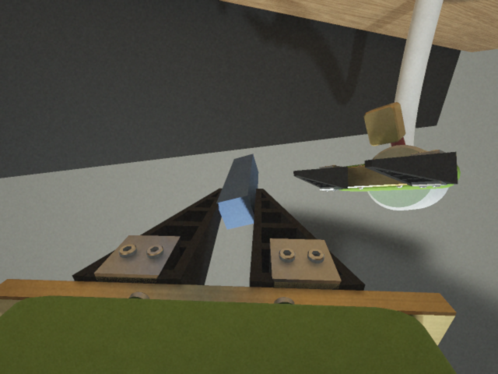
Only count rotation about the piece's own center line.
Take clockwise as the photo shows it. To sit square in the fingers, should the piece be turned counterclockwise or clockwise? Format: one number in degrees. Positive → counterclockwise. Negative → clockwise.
-16.3
